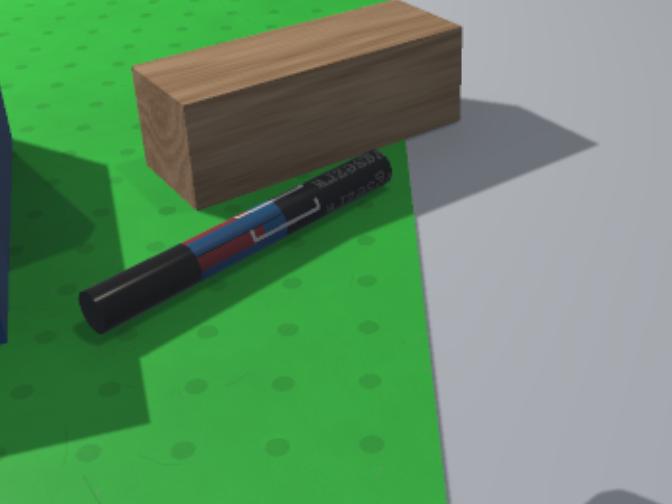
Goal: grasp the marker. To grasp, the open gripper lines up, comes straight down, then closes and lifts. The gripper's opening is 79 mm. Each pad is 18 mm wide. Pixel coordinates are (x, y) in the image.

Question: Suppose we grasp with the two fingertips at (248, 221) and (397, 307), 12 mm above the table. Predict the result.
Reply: A finger hits the marker on the way in.
